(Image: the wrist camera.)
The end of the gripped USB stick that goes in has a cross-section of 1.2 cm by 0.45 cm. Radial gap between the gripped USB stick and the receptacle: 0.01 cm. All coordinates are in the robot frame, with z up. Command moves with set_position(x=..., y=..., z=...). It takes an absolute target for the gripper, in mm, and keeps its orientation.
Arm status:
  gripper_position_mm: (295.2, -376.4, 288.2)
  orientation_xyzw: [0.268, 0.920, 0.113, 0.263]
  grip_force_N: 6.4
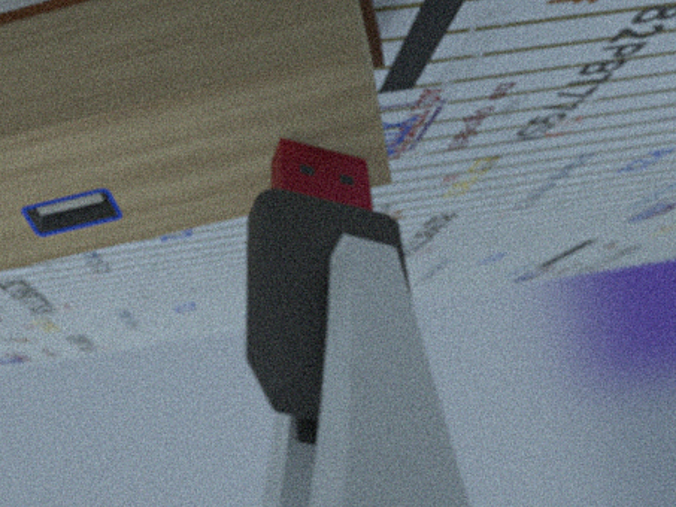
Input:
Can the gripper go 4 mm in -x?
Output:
set_position(x=291.2, y=-376.4, z=288.2)
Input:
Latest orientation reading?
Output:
[0.268, 0.920, 0.113, 0.263]
